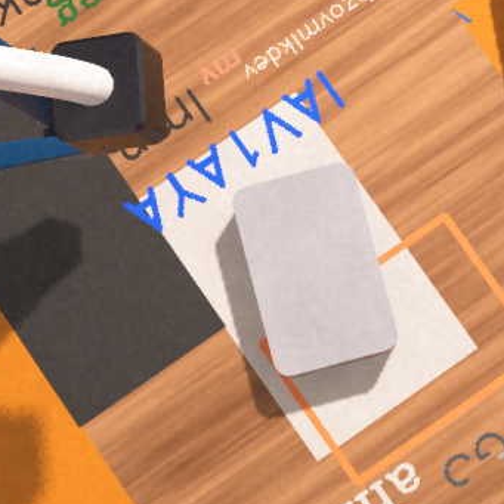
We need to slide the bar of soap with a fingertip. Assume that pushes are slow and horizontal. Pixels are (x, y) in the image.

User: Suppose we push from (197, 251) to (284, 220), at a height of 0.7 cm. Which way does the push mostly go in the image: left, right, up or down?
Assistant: right

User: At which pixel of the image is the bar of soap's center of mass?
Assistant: (315, 271)

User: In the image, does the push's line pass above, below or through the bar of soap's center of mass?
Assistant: Above it

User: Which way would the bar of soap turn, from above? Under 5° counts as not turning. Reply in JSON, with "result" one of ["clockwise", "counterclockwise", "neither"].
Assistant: {"result": "clockwise"}
